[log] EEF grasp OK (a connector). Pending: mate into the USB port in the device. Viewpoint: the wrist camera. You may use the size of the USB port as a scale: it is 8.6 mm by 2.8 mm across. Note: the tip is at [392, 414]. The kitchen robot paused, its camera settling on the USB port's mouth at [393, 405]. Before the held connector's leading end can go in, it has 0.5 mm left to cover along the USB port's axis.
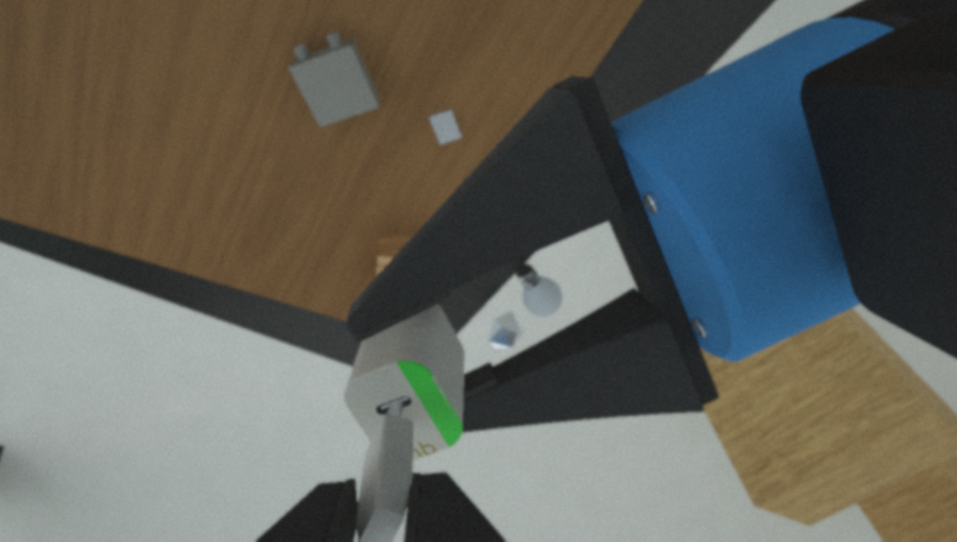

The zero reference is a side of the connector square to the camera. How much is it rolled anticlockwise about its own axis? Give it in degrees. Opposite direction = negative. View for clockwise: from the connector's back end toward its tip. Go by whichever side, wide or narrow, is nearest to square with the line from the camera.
-17.2

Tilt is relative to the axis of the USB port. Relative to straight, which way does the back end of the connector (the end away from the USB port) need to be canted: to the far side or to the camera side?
Far side

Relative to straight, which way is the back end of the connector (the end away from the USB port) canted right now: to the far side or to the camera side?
Camera side
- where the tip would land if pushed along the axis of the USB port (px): [392, 413]

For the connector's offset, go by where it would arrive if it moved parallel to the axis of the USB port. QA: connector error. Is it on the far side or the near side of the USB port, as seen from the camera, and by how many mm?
Far side, 2.1 mm

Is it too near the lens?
No

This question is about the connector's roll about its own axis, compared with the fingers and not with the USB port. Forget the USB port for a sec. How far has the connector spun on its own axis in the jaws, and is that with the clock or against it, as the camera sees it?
27.6 degrees with the clock
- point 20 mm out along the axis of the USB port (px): [377, 483]
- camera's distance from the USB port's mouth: 11.9 cm

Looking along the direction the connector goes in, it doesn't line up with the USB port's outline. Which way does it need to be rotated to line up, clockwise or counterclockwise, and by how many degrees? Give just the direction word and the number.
clockwise 40.0
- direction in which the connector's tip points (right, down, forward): [-0.04, -0.28, 0.96]
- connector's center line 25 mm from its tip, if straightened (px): [369, 519]
